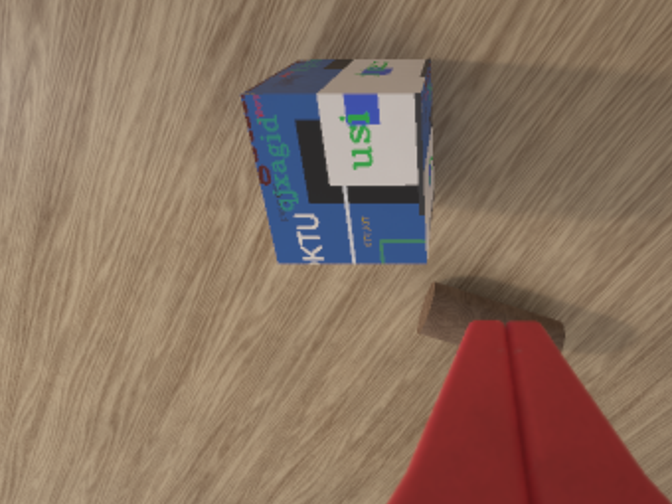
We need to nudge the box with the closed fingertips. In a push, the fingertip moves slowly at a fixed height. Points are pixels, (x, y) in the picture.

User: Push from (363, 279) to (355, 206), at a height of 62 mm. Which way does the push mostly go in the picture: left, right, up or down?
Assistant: up

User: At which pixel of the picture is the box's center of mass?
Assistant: (358, 155)

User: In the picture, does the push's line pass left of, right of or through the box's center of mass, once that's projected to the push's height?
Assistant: Through it

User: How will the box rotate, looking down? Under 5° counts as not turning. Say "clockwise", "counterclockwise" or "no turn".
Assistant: no turn
